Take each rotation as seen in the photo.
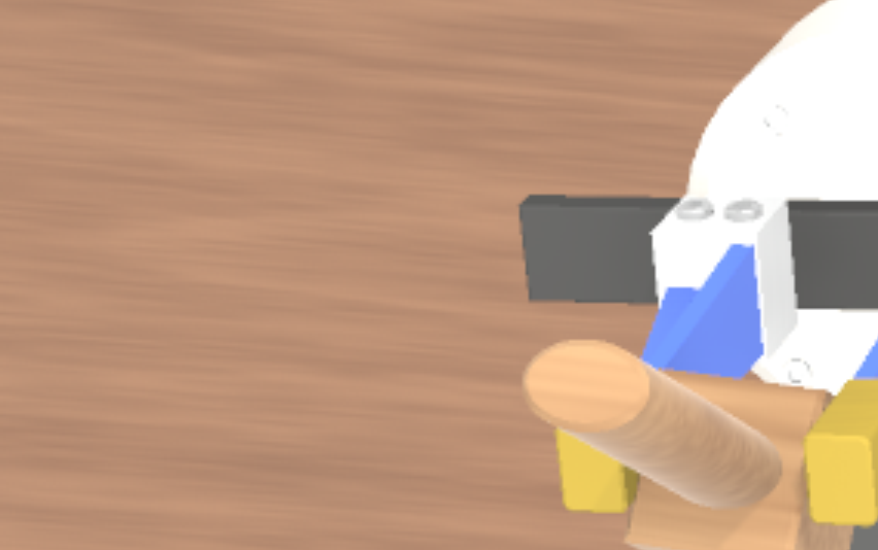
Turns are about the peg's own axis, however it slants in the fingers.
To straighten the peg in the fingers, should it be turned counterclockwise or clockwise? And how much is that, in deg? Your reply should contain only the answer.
Counterclockwise, 6°
